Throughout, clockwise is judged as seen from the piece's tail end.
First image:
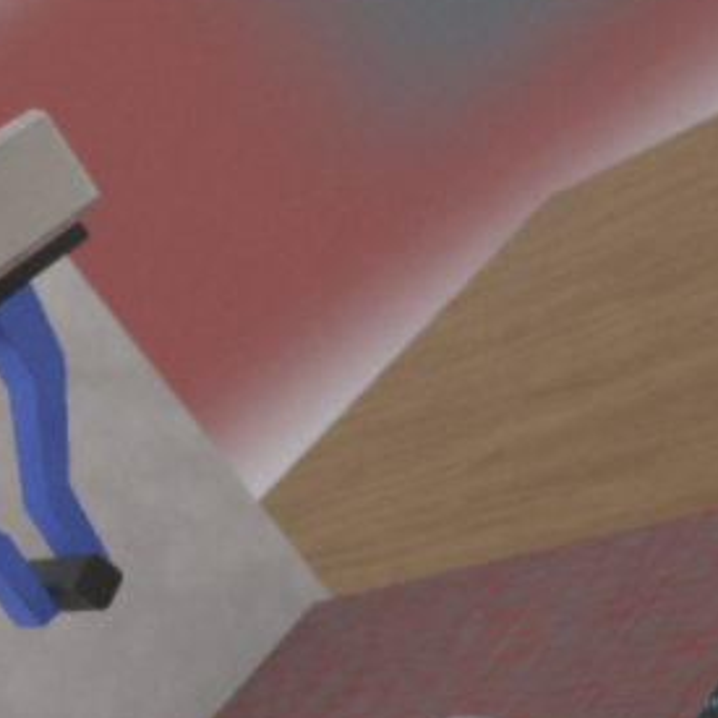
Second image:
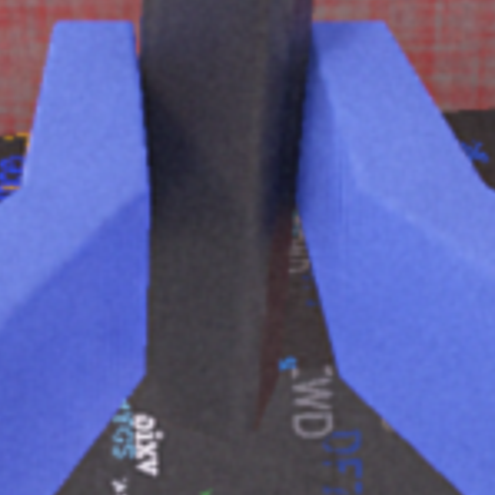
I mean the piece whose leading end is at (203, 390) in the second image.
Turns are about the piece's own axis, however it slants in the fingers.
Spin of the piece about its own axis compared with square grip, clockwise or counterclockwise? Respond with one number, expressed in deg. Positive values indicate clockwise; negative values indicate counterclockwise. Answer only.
22
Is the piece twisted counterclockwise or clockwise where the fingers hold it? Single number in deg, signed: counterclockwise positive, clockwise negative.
-22
